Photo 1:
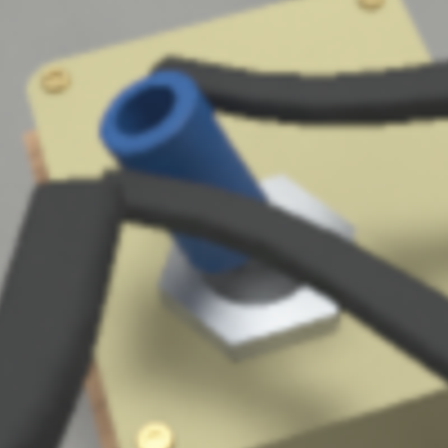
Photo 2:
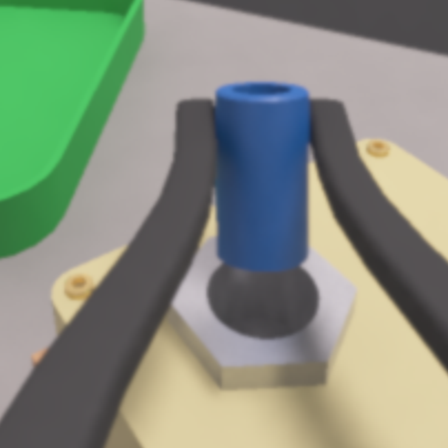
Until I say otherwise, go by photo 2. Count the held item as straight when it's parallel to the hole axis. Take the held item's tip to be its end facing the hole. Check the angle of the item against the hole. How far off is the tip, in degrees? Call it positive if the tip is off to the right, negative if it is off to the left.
+2.9°
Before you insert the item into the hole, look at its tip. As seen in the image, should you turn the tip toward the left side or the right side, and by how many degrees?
The left side, 2.9 degrees
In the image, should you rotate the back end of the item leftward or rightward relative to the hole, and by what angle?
Rightward, 2.9°
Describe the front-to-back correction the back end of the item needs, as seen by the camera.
Leaning toward the camera
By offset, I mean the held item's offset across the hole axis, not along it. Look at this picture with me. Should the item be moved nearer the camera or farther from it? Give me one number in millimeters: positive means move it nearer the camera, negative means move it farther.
+4.5 mm
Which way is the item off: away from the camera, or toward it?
away
